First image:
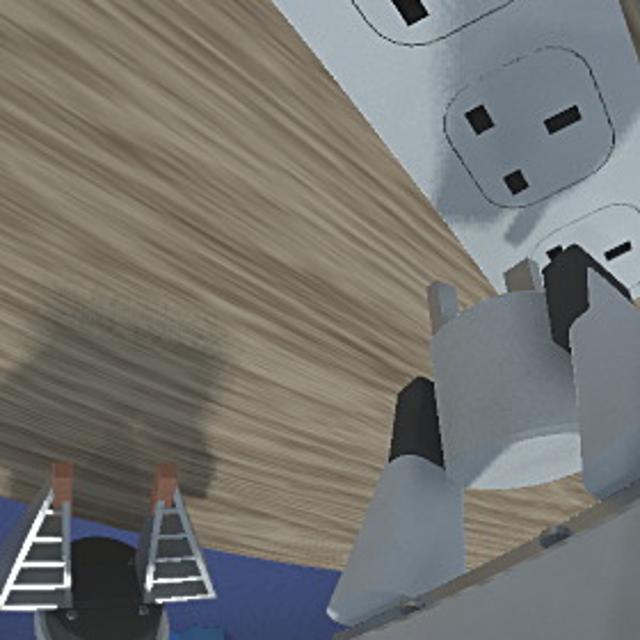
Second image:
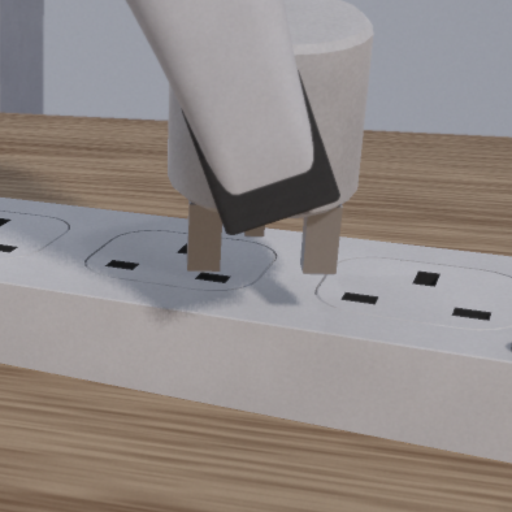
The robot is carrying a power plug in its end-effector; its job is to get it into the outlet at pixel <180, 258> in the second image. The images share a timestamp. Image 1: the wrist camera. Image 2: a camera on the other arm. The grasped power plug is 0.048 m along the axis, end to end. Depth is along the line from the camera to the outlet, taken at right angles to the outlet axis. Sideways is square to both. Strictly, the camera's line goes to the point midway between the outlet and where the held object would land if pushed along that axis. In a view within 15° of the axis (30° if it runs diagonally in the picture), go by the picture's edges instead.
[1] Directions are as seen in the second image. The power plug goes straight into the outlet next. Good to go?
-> No. Swing the power plug's back end 9° farther from the camera, pivoting on its tip. Turn it 21° clockwise, as seen from its back end. Move the power plug 16.1 mm left and 31.5 mm farther from the camera. Then guide it straight in.
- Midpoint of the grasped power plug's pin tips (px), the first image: (497,281)
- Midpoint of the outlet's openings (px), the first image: (534,134)
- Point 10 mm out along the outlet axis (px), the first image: (549,158)
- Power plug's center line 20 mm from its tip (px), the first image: (512,350)
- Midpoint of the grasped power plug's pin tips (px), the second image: (255,246)
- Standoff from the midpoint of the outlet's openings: 14.2 mm
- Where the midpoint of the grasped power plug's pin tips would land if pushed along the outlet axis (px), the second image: (254,311)
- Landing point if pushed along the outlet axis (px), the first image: (483,243)
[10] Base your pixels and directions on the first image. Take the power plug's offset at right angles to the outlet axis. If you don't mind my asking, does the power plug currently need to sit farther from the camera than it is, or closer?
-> closer
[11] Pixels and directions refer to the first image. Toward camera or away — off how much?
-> 26.7 mm away from the camera.
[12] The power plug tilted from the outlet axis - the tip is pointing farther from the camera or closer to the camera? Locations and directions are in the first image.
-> Closer
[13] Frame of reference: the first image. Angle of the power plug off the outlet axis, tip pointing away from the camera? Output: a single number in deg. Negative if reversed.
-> -5
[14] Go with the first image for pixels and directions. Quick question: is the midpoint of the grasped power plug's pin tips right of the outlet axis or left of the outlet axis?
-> Left
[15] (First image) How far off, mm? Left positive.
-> 23.1 mm
